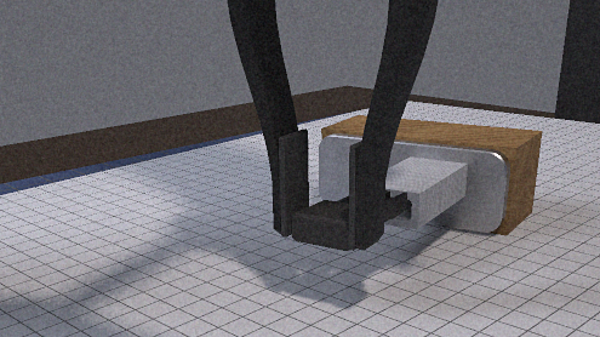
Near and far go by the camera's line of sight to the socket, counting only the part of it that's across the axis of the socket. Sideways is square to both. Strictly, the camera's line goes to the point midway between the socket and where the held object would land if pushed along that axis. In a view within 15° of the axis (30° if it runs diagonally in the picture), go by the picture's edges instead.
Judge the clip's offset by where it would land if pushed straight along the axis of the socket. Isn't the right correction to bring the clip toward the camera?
No
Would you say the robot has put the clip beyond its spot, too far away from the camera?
No
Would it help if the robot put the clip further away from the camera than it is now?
Yes
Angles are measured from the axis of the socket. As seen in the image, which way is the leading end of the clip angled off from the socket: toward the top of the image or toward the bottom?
bottom
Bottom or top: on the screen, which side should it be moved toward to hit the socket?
bottom
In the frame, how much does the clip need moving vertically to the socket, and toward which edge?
2.4 mm, toward the bottom edge
